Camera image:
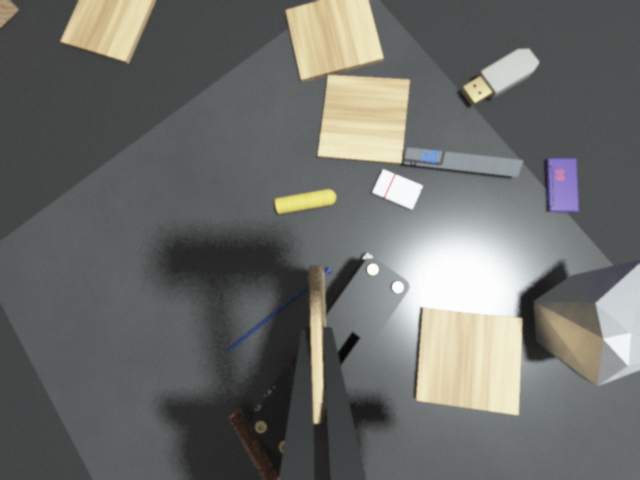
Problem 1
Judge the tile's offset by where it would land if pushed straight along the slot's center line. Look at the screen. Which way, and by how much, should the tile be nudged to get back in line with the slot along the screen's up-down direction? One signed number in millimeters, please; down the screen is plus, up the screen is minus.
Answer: +27 mm

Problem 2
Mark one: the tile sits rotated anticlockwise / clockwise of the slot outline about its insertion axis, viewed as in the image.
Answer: anticlockwise

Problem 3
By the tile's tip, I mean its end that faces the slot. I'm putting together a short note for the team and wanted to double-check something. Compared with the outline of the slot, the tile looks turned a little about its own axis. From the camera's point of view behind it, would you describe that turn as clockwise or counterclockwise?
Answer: Counterclockwise

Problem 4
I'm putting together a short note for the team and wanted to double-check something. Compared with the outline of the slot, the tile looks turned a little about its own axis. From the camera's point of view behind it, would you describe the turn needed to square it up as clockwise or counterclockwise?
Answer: Clockwise

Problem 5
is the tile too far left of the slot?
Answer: yes

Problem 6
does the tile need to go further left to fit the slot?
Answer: no

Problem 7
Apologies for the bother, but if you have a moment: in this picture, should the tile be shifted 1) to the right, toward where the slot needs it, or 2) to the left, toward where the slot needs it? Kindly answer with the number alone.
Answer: 1

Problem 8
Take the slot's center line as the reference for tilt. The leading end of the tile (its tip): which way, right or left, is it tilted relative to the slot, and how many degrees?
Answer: Left, 3°

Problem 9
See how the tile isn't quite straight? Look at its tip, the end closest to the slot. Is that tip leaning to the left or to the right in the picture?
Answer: Left

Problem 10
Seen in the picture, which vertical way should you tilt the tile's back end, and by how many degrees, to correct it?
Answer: Down, 2°

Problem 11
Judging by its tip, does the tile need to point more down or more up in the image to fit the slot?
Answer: up

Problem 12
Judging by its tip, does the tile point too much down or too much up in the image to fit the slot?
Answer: down
